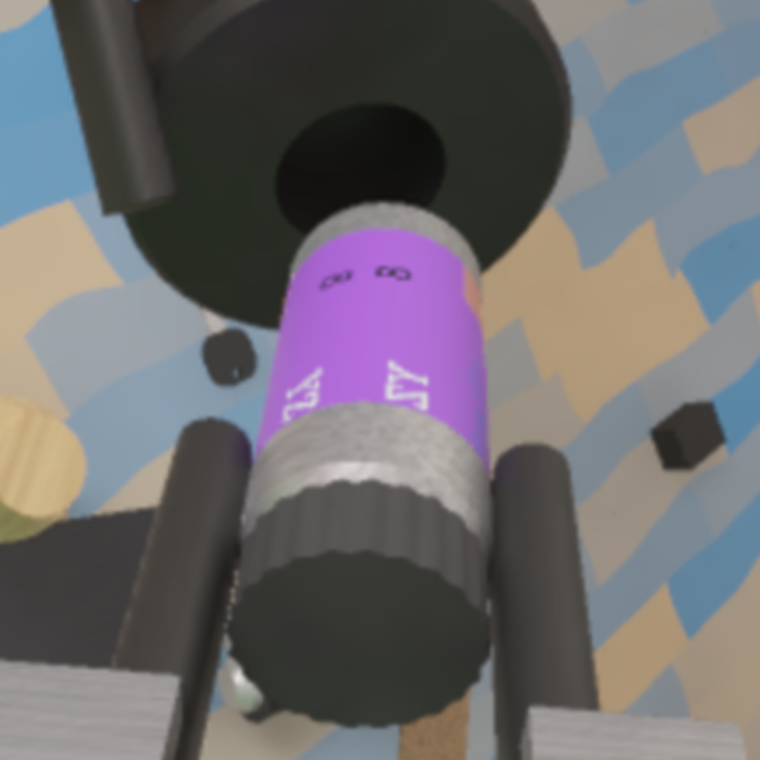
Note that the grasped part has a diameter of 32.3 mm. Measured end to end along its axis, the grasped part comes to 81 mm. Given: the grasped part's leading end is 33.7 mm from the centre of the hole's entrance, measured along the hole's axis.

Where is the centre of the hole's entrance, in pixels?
(361, 177)
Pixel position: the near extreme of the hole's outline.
(339, 108)
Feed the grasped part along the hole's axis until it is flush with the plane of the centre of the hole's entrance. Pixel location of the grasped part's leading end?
(346, 161)
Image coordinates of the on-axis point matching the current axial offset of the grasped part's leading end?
(401, 300)
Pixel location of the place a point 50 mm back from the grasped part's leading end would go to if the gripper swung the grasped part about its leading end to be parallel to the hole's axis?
(461, 523)
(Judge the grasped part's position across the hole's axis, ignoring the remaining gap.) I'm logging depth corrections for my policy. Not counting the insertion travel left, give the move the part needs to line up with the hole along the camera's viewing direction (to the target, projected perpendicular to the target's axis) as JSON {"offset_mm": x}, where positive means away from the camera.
{"offset_mm": 5}
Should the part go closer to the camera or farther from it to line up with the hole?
Farther
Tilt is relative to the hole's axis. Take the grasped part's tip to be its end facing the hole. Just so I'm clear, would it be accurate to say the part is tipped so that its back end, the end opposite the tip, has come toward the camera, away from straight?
Yes
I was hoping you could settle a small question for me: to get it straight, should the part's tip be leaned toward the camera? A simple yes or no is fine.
Yes
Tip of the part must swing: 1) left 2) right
1
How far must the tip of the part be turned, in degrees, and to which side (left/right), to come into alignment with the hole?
11.1 degrees, left
